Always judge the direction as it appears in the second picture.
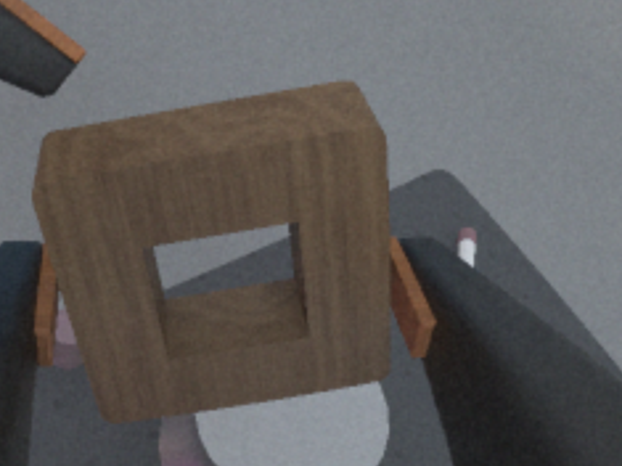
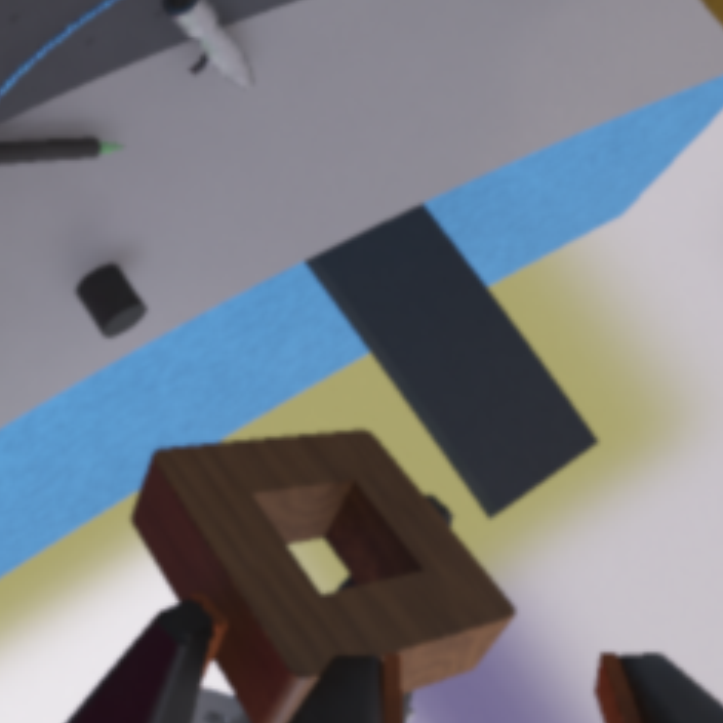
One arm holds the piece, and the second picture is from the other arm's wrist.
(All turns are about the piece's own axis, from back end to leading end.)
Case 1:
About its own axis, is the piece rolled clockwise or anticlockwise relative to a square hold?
Clockwise
